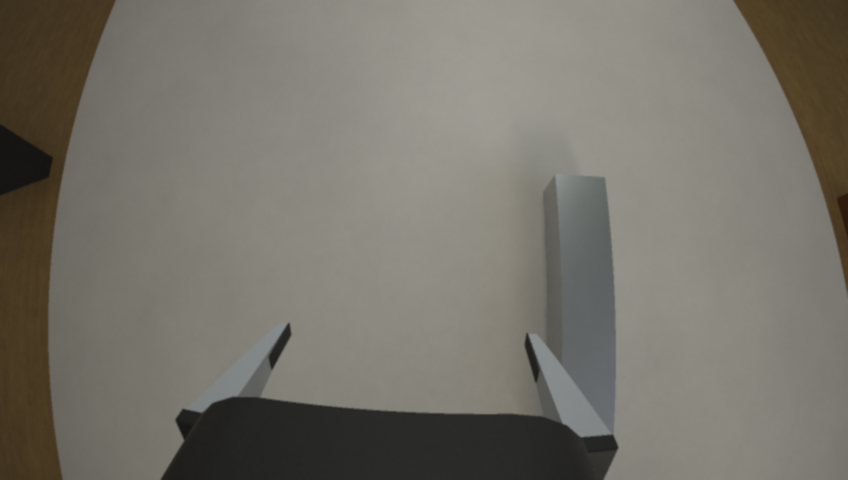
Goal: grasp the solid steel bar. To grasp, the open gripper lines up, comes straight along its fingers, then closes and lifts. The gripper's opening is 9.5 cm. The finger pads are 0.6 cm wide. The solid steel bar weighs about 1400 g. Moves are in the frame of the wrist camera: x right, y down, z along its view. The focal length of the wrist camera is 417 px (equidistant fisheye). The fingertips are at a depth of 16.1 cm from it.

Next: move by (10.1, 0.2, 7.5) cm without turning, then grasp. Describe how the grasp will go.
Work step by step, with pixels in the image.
Open fingertips: (503, 306) and (647, 305)
Their height above the table: 1.5 cm
Way in: clear.
The fingers overlap it by 2.1 cm from their tips.
Width at the pads: 3.2 cm
Once gripped, the pads press on it head-on.
Weight: about 1400 g
Center of mass: (580, 320)
The pads can hold that.
Answer: It's held firmly, and lifts cleanly.
